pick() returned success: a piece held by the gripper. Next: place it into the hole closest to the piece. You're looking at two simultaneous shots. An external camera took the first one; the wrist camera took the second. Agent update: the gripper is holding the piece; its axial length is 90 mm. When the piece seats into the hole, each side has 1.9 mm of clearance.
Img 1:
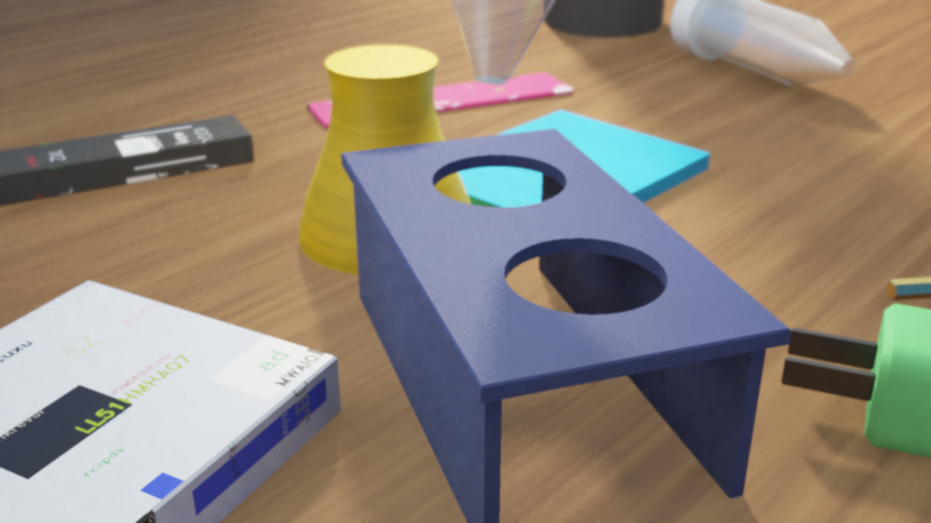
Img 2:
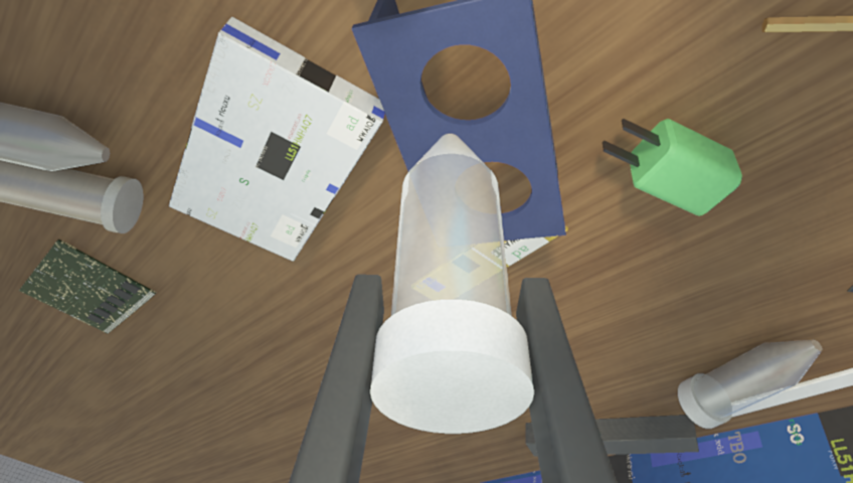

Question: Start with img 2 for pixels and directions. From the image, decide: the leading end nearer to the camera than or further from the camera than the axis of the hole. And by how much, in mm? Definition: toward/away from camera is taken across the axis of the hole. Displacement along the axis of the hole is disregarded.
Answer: further, 5.0 mm
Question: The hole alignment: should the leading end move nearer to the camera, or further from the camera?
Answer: nearer
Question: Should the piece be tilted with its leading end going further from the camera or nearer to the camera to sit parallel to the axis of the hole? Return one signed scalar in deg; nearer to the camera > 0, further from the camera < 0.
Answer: +3
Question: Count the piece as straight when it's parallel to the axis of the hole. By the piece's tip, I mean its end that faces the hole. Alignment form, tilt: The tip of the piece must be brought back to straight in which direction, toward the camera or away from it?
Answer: The tip must be brought back 3° toward the camera.
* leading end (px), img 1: [491, 80]
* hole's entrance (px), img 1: [499, 179]
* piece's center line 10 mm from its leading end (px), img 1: [496, 35]
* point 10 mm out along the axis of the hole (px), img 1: [499, 139]
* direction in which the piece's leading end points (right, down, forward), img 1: [-0.11, 0.90, 0.41]
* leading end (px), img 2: [449, 142]
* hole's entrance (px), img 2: [465, 87]
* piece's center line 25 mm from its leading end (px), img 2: [450, 192]
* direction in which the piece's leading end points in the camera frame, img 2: [0.03, -0.71, 0.71]
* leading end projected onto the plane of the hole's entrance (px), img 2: [457, 98]
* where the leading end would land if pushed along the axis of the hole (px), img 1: [489, 187]
